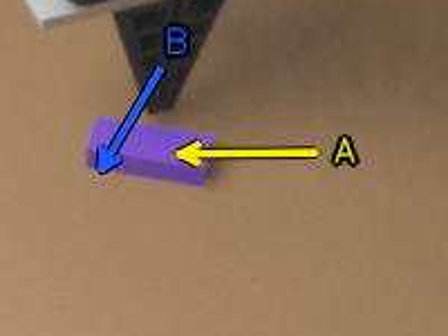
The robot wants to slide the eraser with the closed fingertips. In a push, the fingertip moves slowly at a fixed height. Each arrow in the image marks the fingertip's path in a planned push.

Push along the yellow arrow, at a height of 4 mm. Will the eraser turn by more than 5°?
No.
